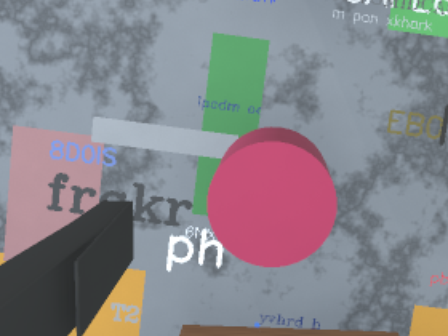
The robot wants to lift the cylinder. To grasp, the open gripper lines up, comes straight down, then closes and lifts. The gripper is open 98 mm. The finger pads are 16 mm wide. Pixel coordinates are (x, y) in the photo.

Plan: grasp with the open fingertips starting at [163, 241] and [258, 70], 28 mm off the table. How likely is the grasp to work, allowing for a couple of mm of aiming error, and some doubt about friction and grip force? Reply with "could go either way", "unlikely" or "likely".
unlikely
